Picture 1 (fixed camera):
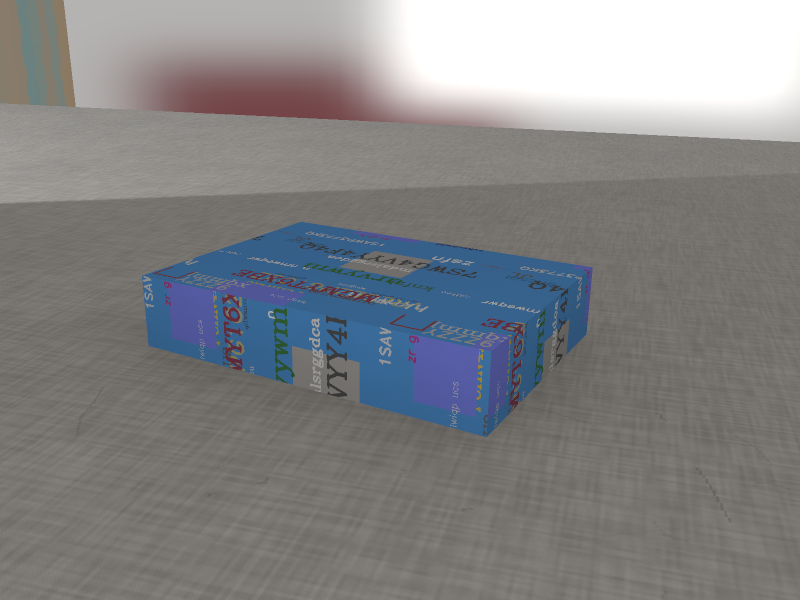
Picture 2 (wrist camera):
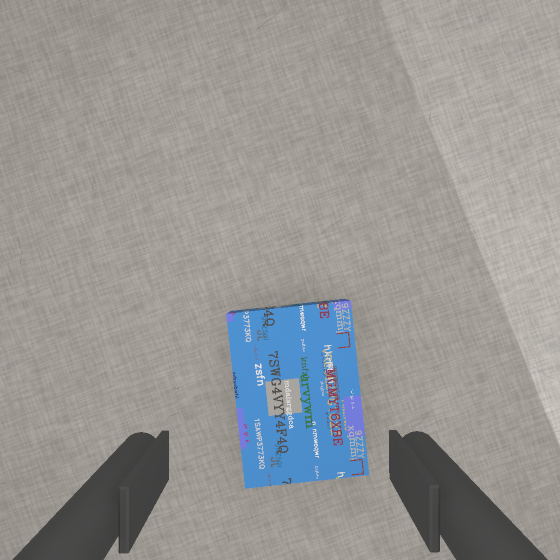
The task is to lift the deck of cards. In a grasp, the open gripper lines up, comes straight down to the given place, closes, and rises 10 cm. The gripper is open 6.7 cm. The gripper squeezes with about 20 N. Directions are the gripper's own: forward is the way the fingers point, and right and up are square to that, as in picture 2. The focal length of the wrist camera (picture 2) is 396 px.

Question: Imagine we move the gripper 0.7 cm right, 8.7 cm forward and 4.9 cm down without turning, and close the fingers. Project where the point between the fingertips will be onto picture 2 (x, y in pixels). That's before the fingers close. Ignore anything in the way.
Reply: (292, 472)

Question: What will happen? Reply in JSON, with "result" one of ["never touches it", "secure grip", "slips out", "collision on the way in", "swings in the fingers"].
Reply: {"result": "collision on the way in"}
